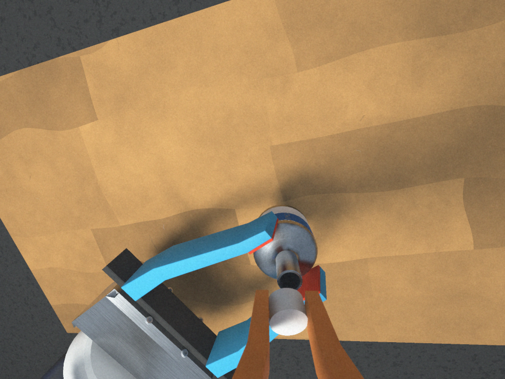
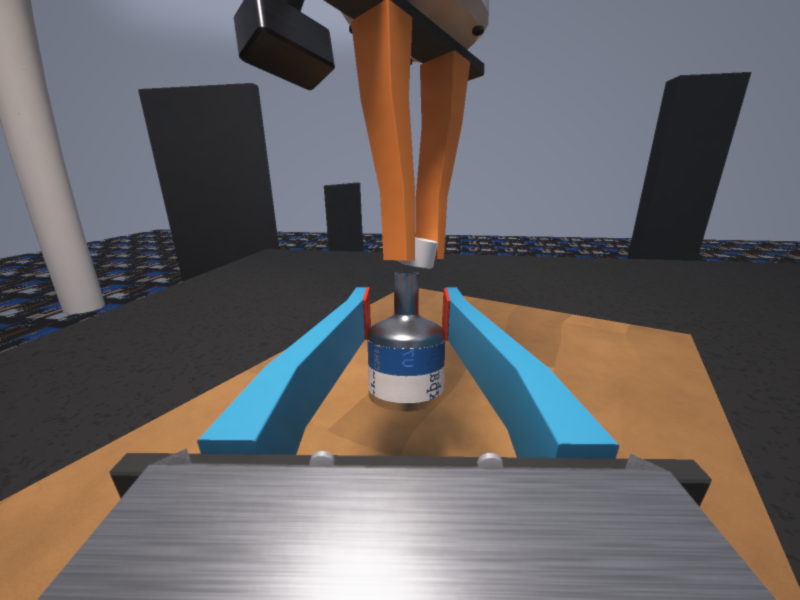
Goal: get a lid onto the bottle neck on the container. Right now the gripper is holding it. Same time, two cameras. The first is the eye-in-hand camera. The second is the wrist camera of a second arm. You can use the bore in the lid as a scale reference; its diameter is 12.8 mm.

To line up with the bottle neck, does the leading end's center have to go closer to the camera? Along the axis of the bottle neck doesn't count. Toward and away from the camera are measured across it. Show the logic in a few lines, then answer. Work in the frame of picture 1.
Picture 1: leading end at (285, 300), bottle neck at (289, 281)
Picture 2: leading end at (415, 264), bottle neck at (406, 272)
Let g be the gap along the axis, d the offset away from picture 1's camera, and s the offset to the right in picture 1
s ≈ -3.3 mm
In picture 1 it looks 8.0 mm out along the axis: 0.57 g + 0.82 d + 0.02 s = 8.0
In picture 2 it looks 3.9 mm out along the axis: 1.0 g - 0.04 d + 0.07 s = 3.9
Solving: g = 4.4 mm, d = 6.8 mm
Final answer: Yes
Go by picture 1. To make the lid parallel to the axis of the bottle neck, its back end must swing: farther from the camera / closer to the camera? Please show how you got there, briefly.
Leading end at (285, 300)
10 mm back along its center line: (288, 319)
If it were straight, that would be at (287, 316)
The difference has a component of 3.8 px farther from the camera
At about 1.97 px/mm, that's 3.8 / 1.97 = 1.9 mm
Its back end leans asin(1.9 / 10) = 11° that way, so its leading end points closer to the camera
Final answer: Closer
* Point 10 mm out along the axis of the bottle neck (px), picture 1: (292, 295)
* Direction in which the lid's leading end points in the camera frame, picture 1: [-0.01, -0.42, 0.91]
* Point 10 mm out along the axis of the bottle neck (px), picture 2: (406, 251)
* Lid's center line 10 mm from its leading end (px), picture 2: (419, 242)
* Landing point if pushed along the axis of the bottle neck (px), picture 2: (415, 274)
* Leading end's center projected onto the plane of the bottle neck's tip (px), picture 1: (284, 294)
